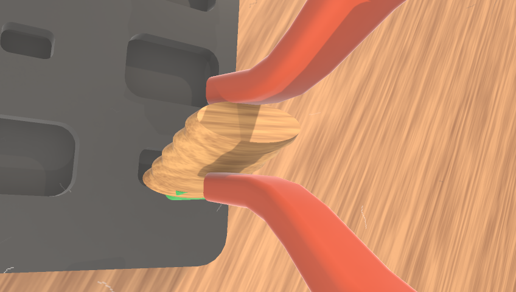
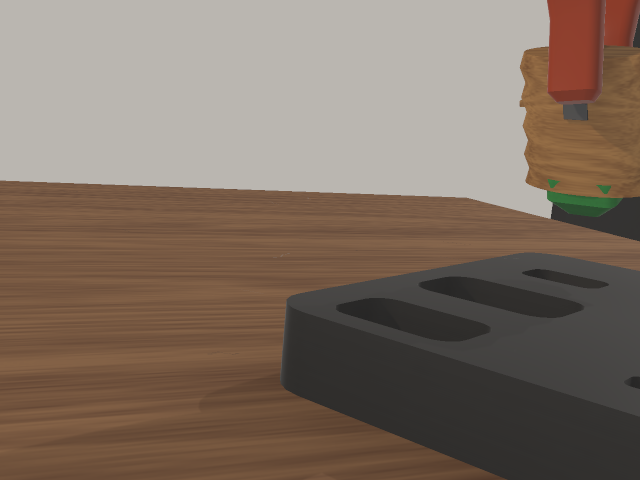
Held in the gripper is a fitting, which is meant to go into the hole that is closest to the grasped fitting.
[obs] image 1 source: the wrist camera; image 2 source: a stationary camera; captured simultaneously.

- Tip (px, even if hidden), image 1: (185, 188)
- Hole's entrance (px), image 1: (167, 168)
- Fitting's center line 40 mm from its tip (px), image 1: (251, 123)
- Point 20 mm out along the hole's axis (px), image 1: (192, 165)
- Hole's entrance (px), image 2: (564, 278)
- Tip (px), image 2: (585, 211)
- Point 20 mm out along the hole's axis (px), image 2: (576, 199)
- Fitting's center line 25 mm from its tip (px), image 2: (584, 116)
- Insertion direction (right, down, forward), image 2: [-0.09, 0.98, 0.17]
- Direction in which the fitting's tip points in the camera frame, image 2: [0.16, 0.88, 0.44]
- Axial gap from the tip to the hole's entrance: 17 mm
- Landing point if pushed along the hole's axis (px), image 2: (576, 275)
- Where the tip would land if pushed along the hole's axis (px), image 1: (165, 188)
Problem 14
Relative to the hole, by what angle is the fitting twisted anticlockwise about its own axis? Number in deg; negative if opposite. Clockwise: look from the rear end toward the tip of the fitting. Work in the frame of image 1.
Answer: 5
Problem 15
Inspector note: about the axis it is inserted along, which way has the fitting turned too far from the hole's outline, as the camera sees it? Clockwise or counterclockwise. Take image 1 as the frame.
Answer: counterclockwise
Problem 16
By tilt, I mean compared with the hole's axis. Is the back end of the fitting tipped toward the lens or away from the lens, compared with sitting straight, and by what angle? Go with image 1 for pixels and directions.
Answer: Away from the lens, 3°
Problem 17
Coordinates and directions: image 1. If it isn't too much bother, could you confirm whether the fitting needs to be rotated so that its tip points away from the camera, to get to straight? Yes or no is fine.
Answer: Yes
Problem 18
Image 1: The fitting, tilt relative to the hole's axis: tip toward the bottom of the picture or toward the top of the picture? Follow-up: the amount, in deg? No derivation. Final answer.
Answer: Down, 22 degrees
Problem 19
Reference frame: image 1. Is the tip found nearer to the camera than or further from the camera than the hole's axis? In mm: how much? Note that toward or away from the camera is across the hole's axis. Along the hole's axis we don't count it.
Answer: Nearer, 1 mm
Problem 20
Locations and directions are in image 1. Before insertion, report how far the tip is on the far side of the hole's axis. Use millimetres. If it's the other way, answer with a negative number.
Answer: -1
